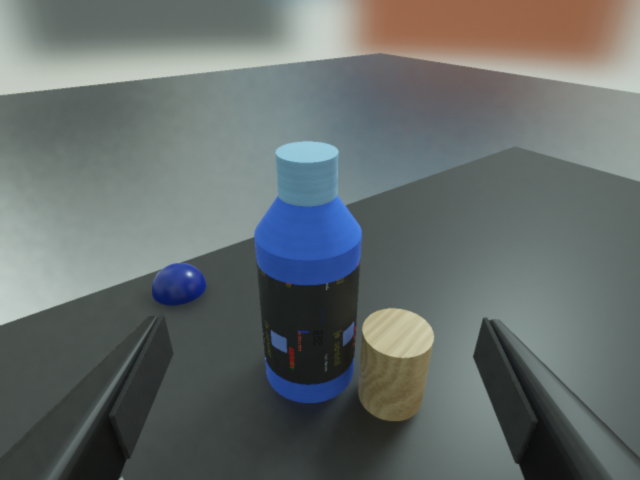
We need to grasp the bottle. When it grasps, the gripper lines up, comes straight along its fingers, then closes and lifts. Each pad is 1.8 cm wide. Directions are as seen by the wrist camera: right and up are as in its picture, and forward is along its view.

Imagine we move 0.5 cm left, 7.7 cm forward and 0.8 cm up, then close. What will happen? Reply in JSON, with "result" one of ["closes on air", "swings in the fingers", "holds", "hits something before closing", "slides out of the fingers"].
{"result": "holds"}

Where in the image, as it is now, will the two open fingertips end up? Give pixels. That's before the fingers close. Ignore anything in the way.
(213, 286) and (412, 287)

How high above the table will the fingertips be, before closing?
6.6 cm

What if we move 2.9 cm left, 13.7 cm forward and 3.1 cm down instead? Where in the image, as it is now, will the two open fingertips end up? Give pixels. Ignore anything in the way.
(198, 334) and (355, 336)

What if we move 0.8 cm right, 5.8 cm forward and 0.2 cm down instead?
(229, 310) and (448, 312)

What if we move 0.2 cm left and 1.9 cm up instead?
(164, 278) and (472, 281)

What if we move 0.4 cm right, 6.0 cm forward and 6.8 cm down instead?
(222, 448) and (438, 451)
